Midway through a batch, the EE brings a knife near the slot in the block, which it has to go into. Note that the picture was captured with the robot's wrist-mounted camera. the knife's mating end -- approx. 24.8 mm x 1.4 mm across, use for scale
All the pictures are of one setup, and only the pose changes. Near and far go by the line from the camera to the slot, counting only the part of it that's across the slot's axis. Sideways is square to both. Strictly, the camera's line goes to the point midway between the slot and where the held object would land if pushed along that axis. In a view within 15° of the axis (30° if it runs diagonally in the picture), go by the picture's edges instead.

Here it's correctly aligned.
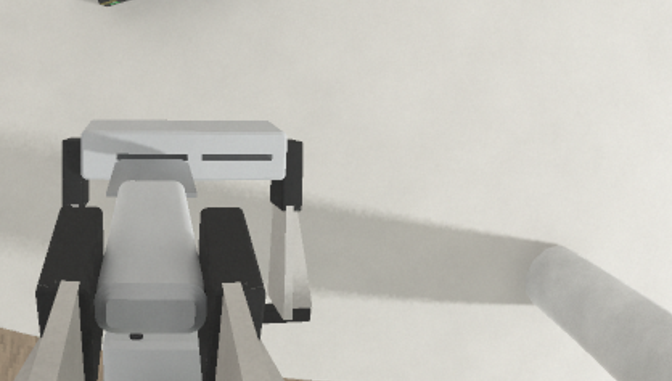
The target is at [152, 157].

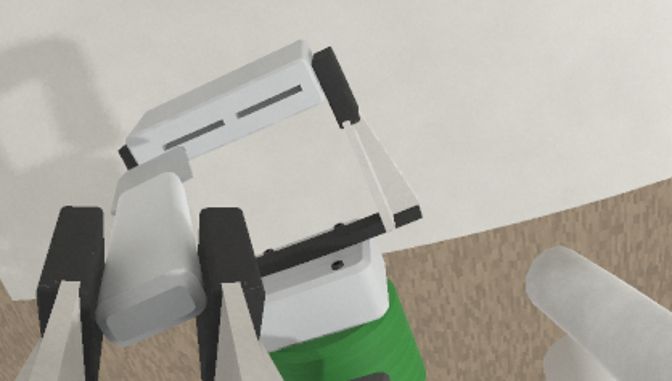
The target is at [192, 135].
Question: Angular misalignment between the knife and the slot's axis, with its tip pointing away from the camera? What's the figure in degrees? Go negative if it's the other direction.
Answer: 18
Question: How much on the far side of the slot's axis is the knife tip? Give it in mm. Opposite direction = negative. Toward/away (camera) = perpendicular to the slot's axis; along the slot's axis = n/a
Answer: 9
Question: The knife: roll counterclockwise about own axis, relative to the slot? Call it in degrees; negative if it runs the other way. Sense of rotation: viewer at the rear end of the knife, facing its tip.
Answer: -1
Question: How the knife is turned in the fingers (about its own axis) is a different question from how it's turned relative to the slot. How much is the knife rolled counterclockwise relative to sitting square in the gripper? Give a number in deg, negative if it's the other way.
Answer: 27
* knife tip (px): [151, 160]

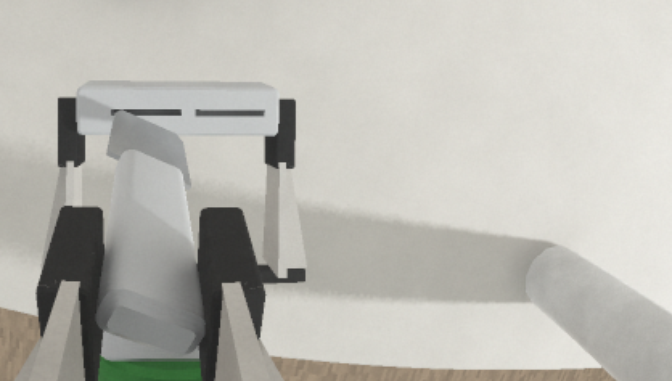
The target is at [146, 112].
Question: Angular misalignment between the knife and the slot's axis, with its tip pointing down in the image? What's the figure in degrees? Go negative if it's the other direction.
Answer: -8
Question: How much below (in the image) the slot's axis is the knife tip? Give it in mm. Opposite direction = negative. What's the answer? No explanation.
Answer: 2
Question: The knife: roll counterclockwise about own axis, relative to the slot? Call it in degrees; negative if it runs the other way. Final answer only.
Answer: -24
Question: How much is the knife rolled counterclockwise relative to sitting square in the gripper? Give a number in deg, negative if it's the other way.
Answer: -24
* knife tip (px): [148, 122]
